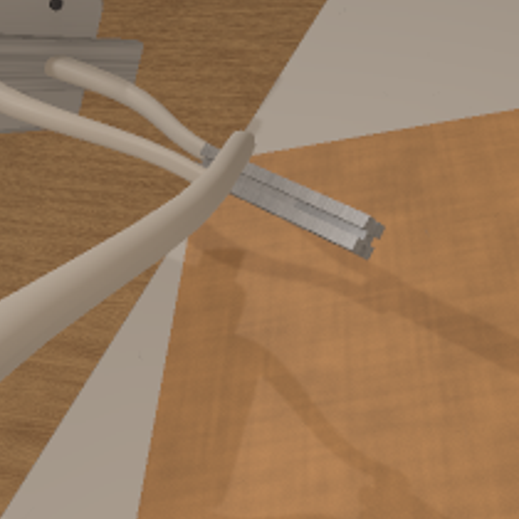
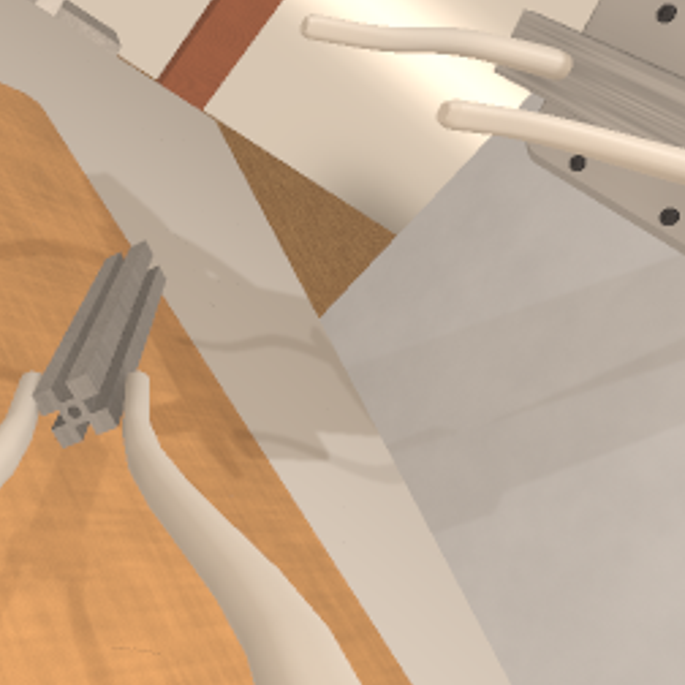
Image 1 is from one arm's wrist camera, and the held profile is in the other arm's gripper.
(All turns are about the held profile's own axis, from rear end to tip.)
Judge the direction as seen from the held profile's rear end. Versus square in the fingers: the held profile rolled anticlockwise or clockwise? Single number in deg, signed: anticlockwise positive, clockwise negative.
+27

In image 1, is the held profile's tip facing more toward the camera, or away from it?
toward

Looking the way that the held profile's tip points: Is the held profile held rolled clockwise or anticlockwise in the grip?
anticlockwise

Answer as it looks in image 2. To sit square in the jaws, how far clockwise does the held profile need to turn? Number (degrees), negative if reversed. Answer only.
+27

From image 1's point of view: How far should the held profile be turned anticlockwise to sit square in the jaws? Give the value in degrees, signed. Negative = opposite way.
+27
